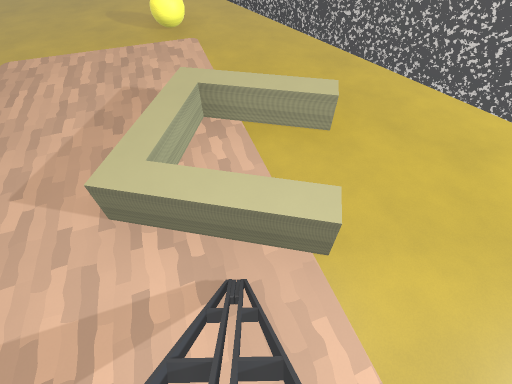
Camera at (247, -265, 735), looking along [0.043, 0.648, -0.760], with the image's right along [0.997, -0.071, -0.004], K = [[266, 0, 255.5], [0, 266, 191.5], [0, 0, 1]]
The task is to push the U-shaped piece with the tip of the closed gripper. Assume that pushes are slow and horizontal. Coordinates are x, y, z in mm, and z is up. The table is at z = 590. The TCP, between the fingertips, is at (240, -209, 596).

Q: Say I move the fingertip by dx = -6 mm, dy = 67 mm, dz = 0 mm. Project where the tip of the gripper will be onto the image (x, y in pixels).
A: (226, 189)

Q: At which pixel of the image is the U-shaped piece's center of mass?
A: (219, 138)

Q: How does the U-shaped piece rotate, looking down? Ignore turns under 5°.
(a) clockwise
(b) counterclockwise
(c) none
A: c

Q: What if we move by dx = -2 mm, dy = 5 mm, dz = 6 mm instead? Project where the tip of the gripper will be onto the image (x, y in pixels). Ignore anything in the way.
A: (232, 268)

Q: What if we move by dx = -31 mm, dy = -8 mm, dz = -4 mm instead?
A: (177, 306)

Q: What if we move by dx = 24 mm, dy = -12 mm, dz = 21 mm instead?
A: (287, 286)

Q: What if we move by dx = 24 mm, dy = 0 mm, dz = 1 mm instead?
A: (282, 279)
